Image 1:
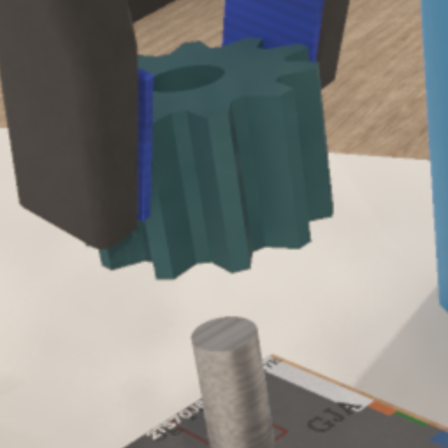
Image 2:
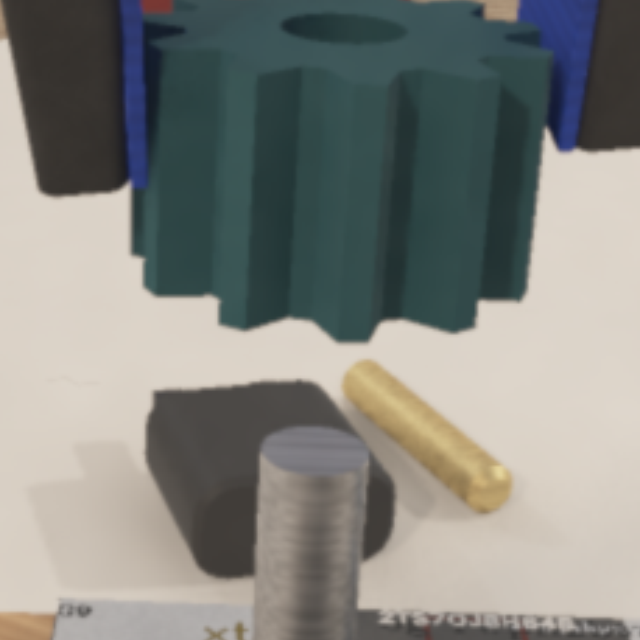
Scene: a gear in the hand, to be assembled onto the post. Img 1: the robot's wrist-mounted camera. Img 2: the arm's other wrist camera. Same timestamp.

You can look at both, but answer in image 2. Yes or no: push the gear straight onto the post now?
Yes. It's lined up and straight, so guide it straight on.
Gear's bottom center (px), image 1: (207, 220)
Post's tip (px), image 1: (224, 333)
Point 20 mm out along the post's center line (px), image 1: (201, 195)
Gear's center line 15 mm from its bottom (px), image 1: (189, 108)
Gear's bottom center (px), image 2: (328, 263)
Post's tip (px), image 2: (314, 450)
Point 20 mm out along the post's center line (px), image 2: (328, 220)
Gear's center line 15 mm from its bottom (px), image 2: (340, 77)
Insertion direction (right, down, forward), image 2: [-0.03, 0.92, 0.39]
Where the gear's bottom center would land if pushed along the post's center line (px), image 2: (317, 452)
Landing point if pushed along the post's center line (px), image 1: (226, 333)
